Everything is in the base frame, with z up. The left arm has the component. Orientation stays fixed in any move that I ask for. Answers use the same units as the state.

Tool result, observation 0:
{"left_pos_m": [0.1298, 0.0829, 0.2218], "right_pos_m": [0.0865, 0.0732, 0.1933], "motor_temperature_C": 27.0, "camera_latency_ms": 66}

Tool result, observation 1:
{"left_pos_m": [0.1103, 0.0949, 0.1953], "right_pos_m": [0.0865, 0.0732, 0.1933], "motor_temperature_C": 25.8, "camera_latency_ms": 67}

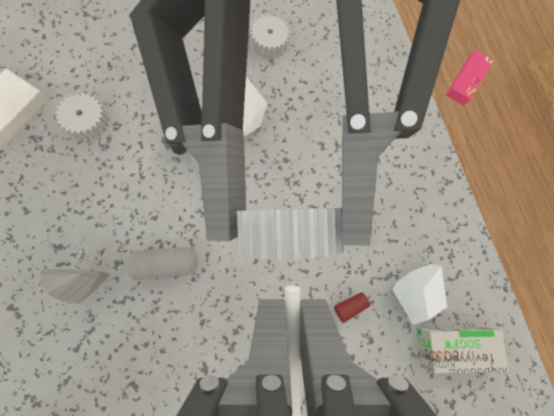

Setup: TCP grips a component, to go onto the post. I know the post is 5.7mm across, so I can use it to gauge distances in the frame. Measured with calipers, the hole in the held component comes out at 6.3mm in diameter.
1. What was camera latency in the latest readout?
67 ms
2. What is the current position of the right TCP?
[0.0865, 0.0732, 0.1933]
